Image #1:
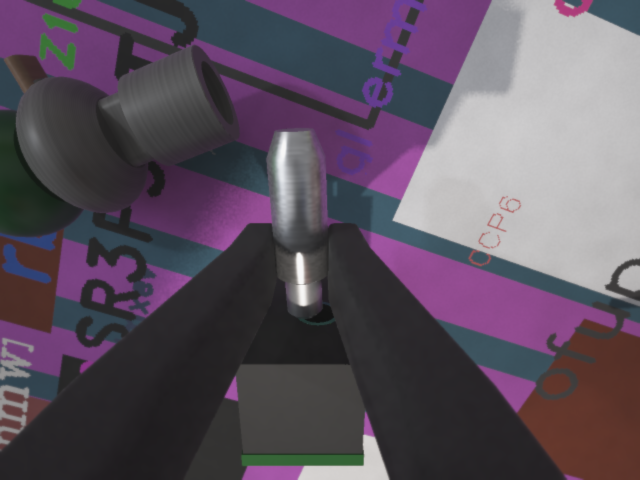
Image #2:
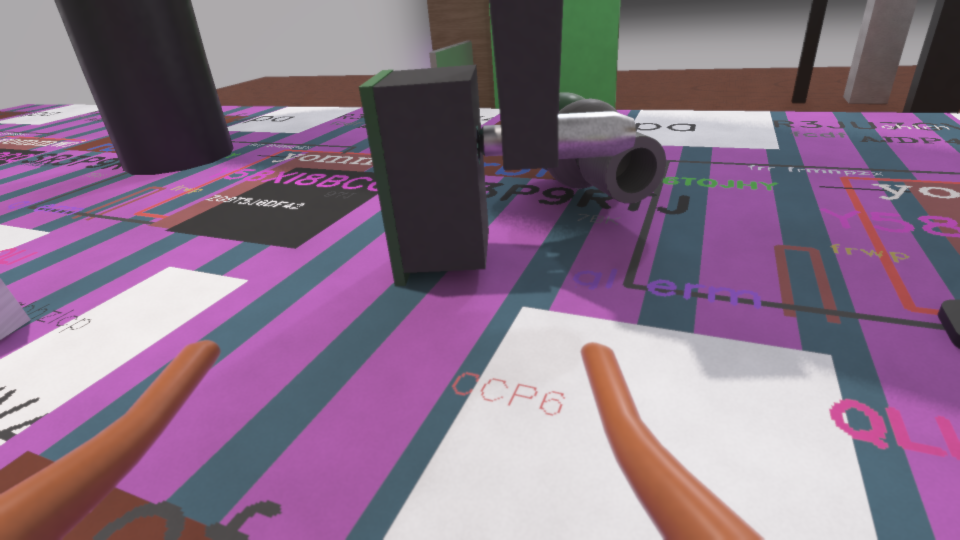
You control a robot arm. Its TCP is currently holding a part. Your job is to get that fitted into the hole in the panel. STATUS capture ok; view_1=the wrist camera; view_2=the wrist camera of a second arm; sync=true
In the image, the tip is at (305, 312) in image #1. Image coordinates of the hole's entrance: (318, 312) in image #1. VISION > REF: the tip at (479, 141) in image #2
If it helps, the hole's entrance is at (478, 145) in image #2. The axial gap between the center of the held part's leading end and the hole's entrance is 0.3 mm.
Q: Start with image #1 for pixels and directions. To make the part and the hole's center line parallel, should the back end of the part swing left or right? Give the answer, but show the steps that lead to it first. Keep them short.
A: Tip at (305, 312)
50 mm back along its center line: (295, 149)
If it were straight, that would be at (303, 149)
The difference has a component of 7.8 px left
At about 3.77 px/mm, that's 7.8 / 3.77 = 2.1 mm
Its back end leans asin(2.1 / 50) = 2° that way, so its tip points right
So: Right
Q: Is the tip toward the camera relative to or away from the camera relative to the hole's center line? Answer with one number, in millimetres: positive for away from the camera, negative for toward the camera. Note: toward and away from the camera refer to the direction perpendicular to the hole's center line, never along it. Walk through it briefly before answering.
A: Image #1: tip at (305, 312), hole at (318, 312)
Image #2: tip at (479, 141), hole at (478, 145)
Let g be the gap along the axis, d the offset away from image #1's camera, and s the offset to the right in image #1
s ≈ -4.0 mm
In image #1 it looks 0.2 mm out along the axis: 0.84 g + 0.54 d + 0.01 s = 0.2
In image #2 it looks -1.3 mm across the axis (down is positive): 0.96 d + 0.29 s = -1.3
Solving: g = 0.4 mm, d = -0.1 mm
So: -0.1
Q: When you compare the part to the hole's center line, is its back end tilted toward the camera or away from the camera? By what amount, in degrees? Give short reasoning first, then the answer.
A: If it were straight, the part would be seen about 58° from end-on
It's seen about 59° from end-on
Its back end leans 59 - 58 = 1° away from the camera, so its tip points toward the camera
So: Away, 1 deg
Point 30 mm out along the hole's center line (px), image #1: (318, 222)
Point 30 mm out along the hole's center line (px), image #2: (562, 139)
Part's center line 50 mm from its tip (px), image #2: (617, 133)
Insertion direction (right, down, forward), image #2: [-1.00, 0.04, 0.08]
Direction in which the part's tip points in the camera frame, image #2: [-1.00, 0.05, 0.04]
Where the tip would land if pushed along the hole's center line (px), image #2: (478, 141)
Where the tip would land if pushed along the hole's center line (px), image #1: (305, 313)
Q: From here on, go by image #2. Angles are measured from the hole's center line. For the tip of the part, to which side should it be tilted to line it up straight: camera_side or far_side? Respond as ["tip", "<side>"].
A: ["tip", "far_side"]
